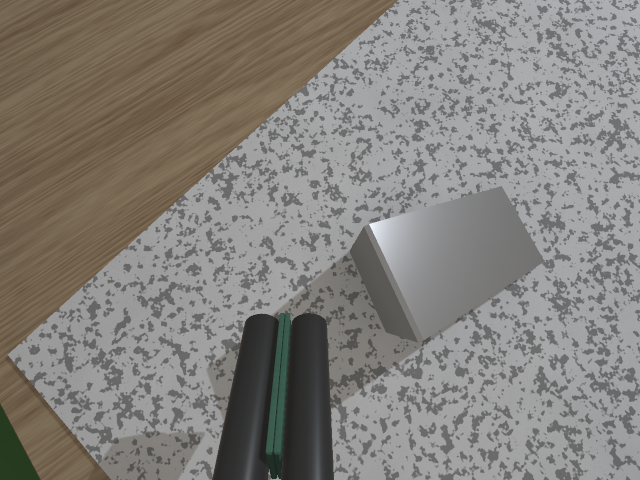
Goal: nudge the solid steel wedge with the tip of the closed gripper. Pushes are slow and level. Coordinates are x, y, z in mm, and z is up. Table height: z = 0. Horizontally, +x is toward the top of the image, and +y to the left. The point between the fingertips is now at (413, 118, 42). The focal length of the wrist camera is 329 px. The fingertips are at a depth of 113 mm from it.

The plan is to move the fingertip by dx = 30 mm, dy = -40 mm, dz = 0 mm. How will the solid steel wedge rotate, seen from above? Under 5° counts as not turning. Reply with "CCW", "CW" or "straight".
CW

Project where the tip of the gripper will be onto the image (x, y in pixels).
(398, 244)

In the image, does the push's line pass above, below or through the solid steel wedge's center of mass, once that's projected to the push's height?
Above it

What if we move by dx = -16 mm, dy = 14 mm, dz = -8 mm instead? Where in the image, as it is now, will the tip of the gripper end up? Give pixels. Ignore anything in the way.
(249, 372)
